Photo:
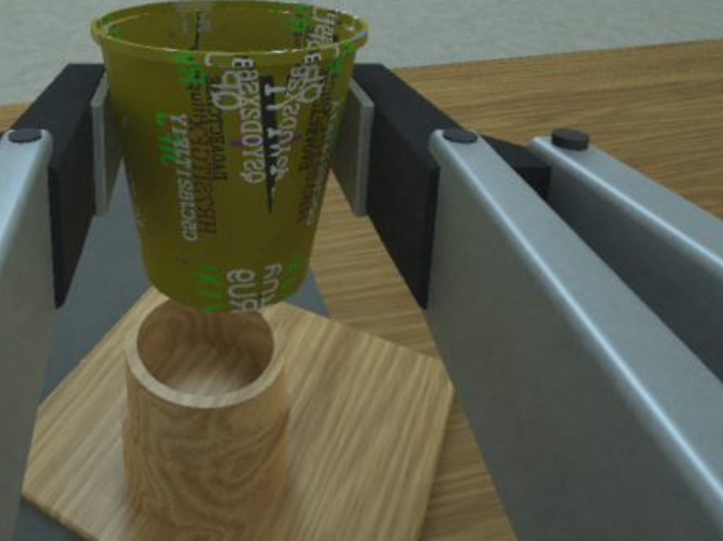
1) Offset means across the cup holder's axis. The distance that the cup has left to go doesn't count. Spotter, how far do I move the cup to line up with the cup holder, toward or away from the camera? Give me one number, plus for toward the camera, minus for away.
-34.3 mm
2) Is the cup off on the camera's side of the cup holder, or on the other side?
the camera's side
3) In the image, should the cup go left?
Yes
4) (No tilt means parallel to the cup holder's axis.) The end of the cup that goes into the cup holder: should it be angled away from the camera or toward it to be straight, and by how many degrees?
Away from the camera, 6.0°
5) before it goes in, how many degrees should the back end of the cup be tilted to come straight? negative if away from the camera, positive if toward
+6.0°
